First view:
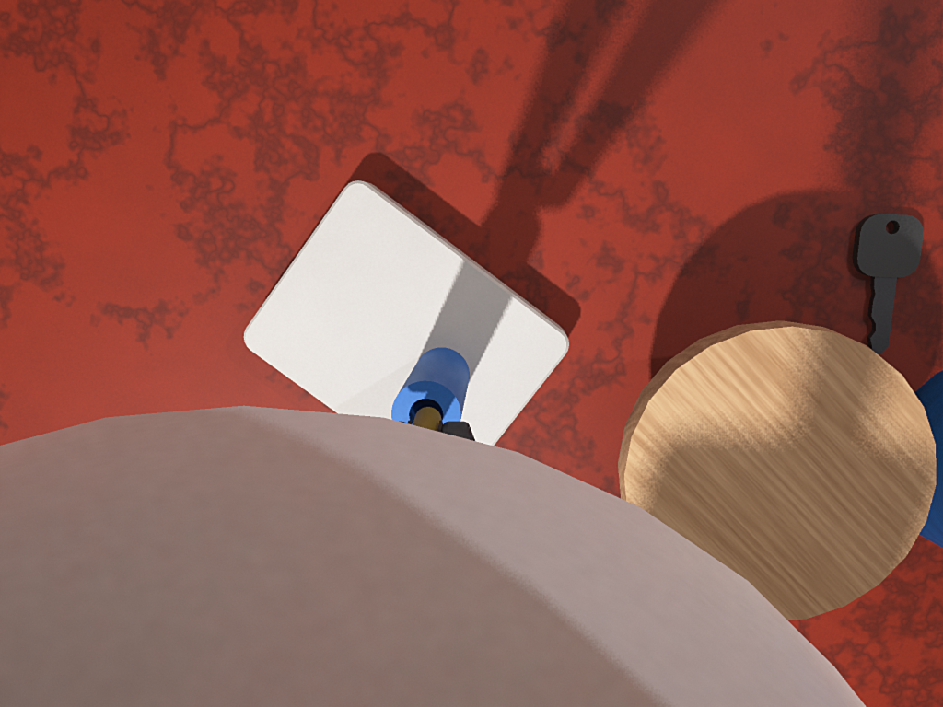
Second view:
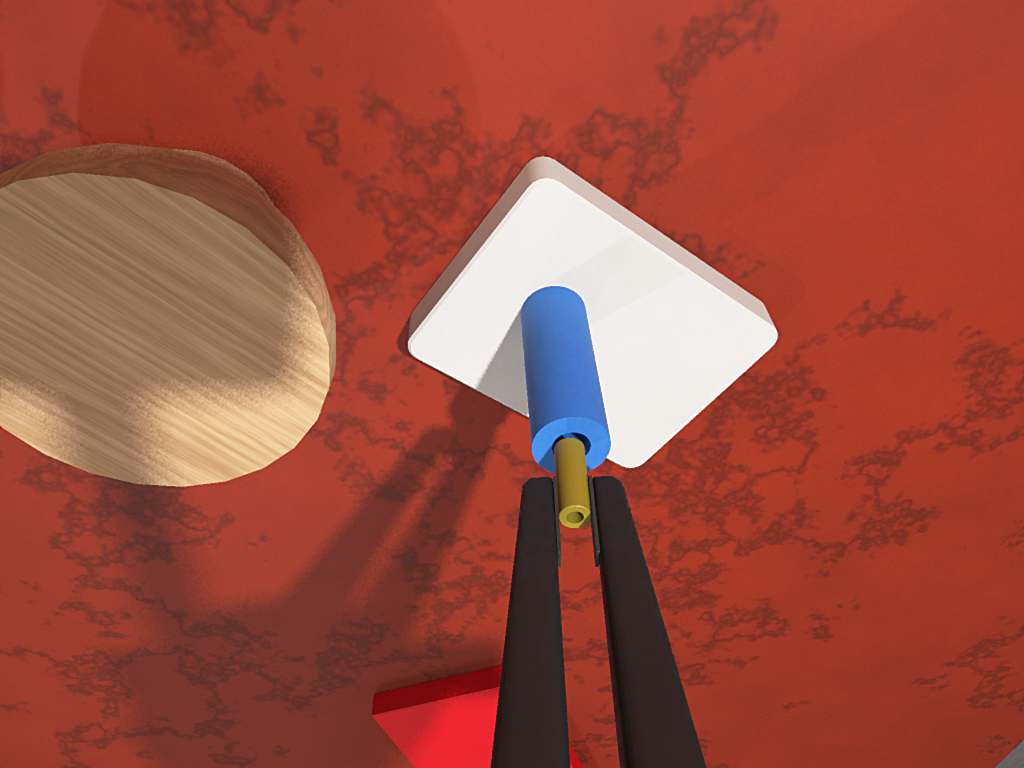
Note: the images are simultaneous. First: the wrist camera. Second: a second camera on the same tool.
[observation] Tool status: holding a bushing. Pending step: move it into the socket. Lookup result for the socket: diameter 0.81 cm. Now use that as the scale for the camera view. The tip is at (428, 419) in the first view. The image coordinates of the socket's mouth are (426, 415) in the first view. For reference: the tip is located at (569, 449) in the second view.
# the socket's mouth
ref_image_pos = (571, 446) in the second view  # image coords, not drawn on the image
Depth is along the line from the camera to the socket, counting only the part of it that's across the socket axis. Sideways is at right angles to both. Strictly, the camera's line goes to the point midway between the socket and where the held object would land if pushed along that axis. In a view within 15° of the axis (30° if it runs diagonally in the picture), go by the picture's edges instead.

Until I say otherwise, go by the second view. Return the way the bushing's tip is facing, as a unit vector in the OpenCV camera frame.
[-0.01, -0.63, 0.78]

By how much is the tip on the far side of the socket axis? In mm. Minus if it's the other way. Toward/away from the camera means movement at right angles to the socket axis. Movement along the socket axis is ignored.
-0.9

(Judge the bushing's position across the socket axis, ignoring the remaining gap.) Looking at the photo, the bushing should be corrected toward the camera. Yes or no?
No

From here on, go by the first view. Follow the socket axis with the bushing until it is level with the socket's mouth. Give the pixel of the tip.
(428, 418)

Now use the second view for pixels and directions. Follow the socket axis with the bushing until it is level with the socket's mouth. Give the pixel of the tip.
(568, 444)

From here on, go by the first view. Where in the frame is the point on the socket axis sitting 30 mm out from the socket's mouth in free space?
(411, 451)

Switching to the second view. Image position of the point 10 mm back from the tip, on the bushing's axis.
(572, 483)

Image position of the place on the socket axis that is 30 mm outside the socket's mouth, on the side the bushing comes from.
(586, 560)

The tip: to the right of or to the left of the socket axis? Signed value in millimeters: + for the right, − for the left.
-0.5

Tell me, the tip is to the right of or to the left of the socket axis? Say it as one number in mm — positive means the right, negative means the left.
-0.5

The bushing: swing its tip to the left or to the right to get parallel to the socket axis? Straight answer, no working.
Left

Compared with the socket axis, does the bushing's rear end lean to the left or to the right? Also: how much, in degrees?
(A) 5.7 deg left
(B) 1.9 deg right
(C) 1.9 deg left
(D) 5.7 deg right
C

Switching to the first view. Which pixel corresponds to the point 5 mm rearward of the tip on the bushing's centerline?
(426, 425)
